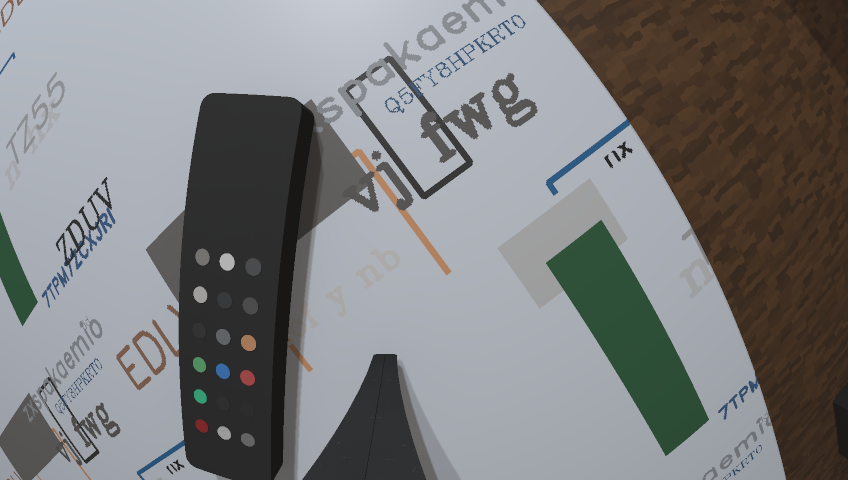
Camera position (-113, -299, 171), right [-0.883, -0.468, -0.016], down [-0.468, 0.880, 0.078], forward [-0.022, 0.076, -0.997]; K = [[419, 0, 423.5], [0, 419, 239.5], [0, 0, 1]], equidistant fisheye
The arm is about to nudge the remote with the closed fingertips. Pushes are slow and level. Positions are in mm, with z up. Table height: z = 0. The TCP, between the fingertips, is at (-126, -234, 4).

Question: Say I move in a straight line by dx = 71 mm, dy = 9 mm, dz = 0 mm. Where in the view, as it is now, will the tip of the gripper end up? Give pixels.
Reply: (236, 297)

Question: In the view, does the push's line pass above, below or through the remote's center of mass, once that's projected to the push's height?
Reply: Through it

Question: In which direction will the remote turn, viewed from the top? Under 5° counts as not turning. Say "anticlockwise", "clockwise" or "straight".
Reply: straight

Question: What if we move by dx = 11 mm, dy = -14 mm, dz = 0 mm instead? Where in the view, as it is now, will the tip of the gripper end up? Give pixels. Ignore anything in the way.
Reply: (377, 320)

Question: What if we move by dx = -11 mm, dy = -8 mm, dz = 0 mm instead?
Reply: (417, 355)

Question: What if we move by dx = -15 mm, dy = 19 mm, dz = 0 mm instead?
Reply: (397, 409)

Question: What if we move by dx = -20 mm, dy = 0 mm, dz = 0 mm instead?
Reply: (427, 379)
